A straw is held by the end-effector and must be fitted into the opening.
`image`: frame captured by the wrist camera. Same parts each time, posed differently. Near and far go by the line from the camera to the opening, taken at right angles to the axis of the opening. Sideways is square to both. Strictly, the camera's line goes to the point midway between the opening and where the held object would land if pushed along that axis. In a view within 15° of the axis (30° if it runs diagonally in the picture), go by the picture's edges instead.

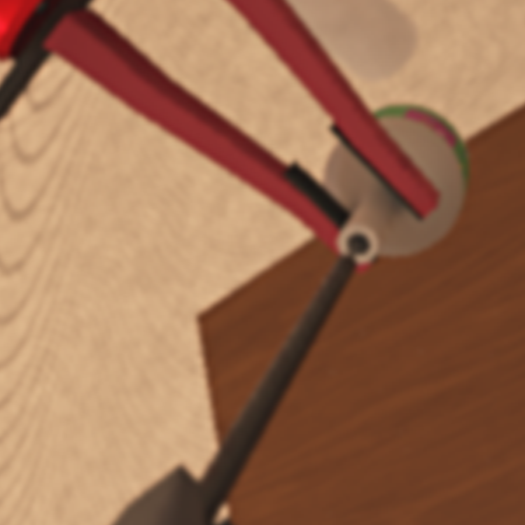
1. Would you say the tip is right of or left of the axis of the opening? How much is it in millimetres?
0.0 mm

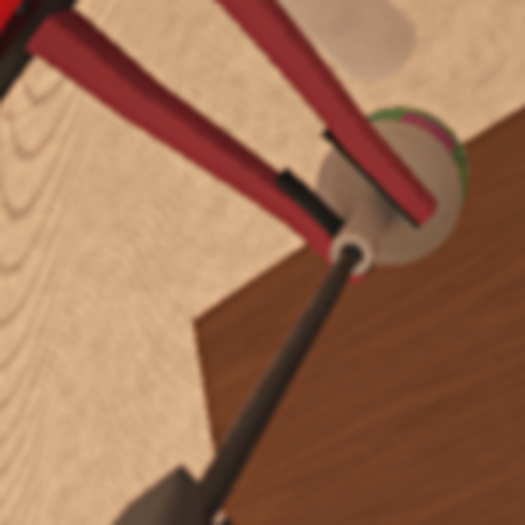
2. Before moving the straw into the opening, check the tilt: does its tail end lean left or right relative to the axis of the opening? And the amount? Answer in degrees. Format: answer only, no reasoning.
0°
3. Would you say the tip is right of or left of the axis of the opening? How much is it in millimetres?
0.0 mm

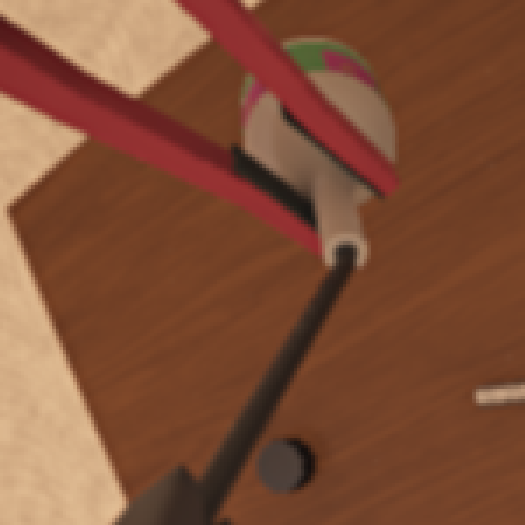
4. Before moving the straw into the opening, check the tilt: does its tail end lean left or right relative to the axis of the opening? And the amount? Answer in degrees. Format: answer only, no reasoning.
left, 14°
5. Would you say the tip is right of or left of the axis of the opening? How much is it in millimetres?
left, 0.1 mm

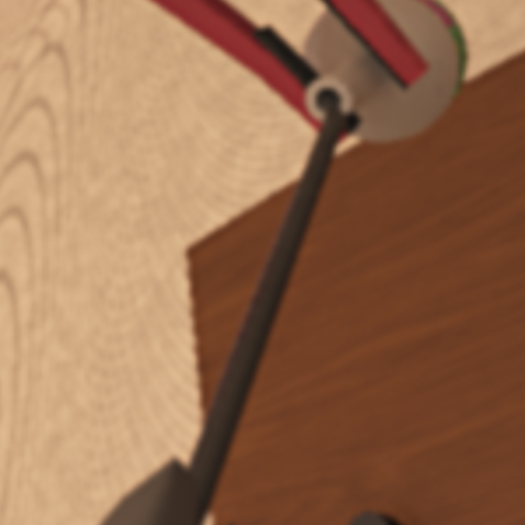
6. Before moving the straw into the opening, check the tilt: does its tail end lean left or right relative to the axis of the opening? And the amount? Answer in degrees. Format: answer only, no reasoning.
right, 3°
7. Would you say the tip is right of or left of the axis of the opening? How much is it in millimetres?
right, 2.7 mm

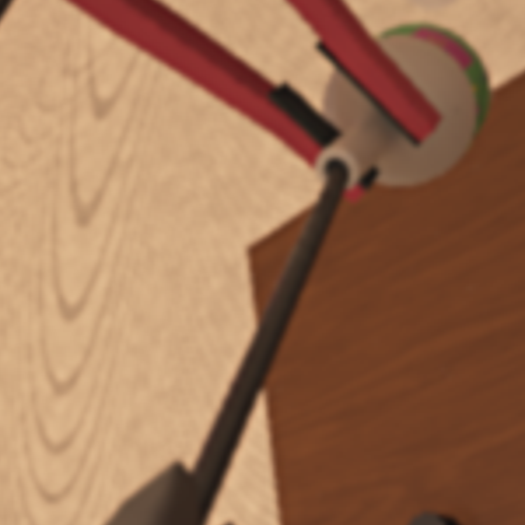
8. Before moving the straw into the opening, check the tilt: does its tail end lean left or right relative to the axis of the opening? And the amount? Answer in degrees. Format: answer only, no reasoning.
right, 6°
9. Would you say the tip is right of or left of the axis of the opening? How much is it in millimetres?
right, 1.2 mm
